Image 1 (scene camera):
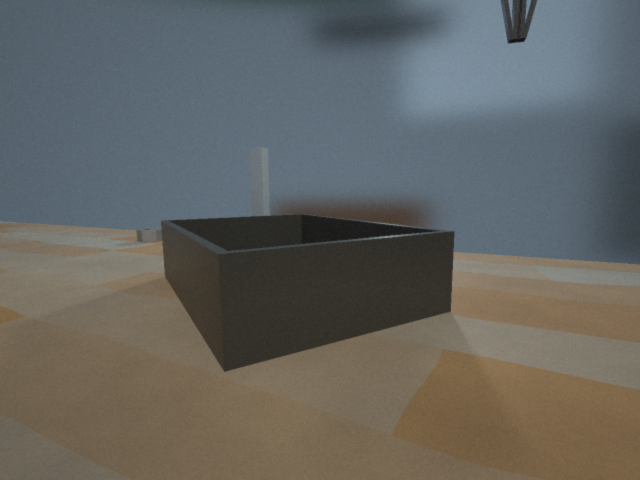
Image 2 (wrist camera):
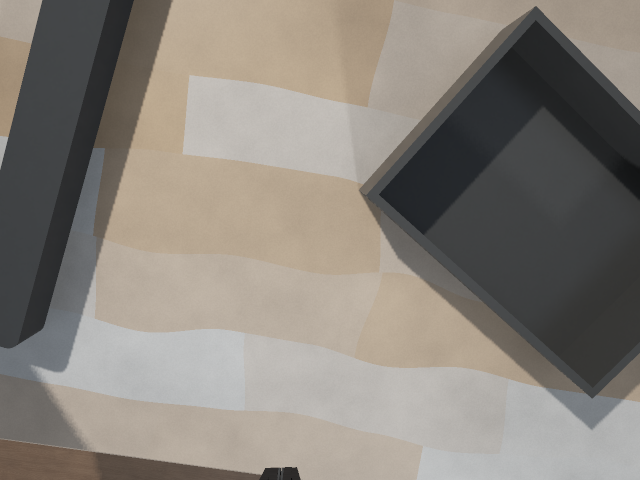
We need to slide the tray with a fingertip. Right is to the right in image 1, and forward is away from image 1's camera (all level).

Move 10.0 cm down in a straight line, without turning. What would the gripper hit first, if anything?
Nothing
